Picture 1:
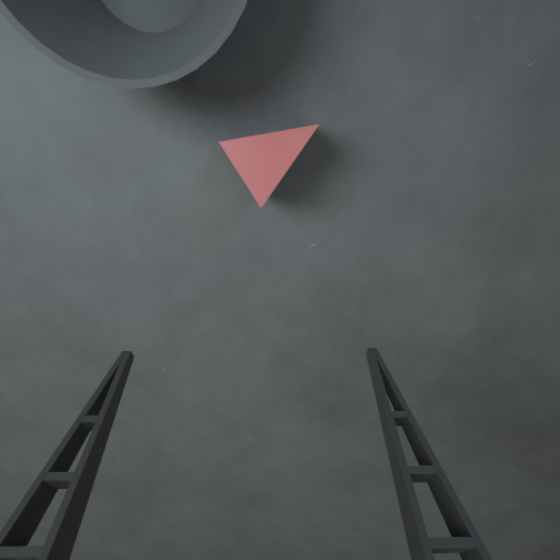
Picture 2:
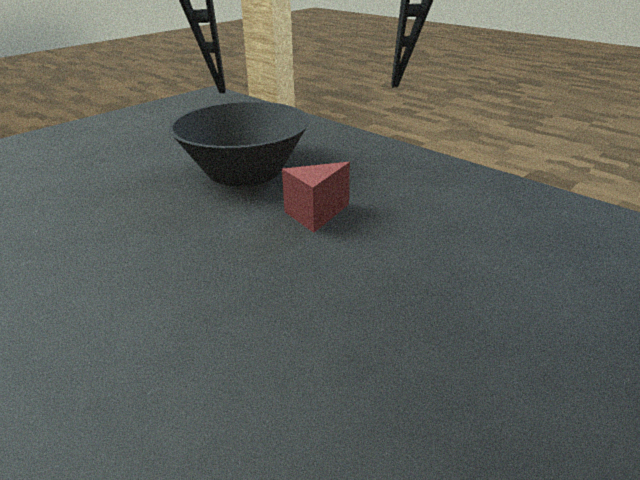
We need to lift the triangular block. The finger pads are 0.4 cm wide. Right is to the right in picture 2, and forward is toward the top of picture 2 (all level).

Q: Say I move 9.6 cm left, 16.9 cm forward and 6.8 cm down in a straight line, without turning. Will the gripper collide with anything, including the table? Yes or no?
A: No
